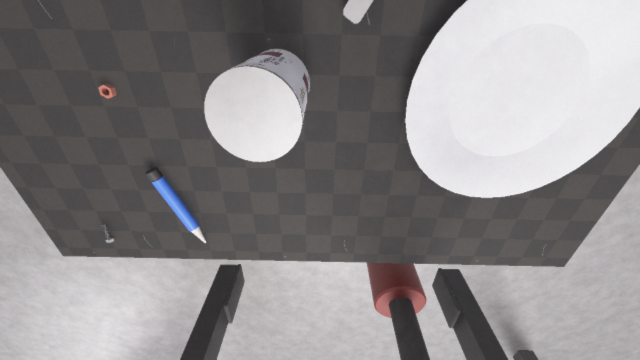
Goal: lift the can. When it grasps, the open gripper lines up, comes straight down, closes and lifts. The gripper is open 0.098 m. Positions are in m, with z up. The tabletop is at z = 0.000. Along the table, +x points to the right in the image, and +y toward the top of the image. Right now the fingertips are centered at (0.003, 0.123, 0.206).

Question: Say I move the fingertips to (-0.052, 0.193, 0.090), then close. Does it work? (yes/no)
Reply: yes

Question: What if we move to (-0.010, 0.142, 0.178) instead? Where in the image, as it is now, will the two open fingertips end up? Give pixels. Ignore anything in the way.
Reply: (226, 209) and (400, 213)

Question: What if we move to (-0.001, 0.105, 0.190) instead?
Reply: (247, 270) and (410, 273)

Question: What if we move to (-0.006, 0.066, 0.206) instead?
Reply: (242, 334) and (398, 337)

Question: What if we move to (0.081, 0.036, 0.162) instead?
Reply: (367, 301) and (485, 303)
